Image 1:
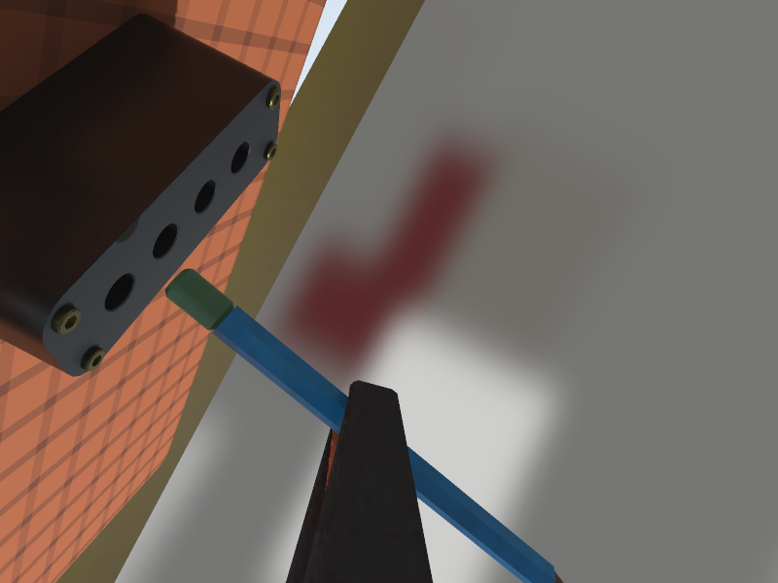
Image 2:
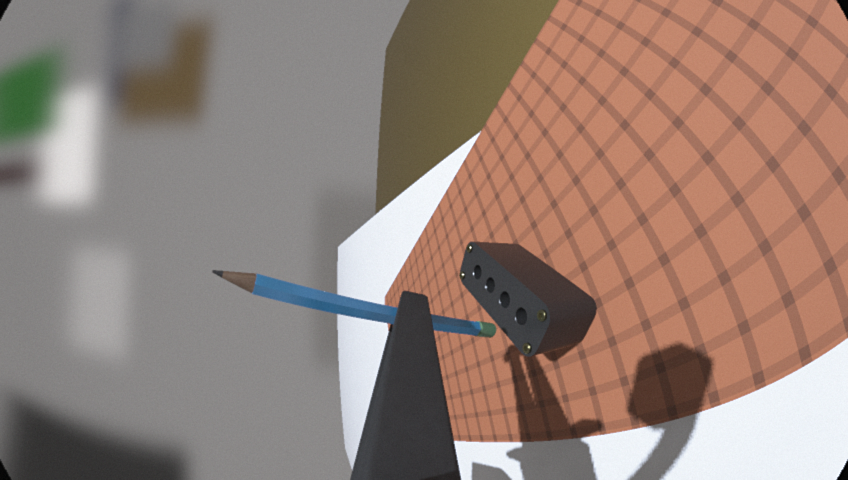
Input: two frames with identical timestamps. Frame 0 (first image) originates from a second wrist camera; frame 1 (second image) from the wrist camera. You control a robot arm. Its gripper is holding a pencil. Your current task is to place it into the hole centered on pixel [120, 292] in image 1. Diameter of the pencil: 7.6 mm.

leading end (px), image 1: (175, 279)
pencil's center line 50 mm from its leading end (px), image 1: (358, 428)
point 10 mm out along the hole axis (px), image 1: (161, 313)
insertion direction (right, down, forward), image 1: [-0.89, -0.46, 0.01]
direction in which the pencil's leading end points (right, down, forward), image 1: [-0.73, -0.65, -0.20]
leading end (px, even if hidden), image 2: (491, 330)
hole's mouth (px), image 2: (520, 316)
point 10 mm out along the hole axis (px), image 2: (505, 318)
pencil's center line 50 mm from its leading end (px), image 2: (411, 318)
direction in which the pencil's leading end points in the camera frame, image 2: [0.79, 0.29, 0.55]
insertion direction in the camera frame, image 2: [0.93, 0.05, 0.38]
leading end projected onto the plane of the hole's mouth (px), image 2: (509, 328)
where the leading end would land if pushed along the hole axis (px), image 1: (123, 252)

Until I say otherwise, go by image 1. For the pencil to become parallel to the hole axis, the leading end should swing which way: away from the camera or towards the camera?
away

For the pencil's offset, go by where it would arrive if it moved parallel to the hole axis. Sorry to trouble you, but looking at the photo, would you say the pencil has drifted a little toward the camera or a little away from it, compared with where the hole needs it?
toward

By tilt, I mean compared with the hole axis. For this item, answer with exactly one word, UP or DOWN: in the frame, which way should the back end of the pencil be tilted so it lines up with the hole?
UP

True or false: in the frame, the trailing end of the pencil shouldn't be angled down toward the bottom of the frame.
True
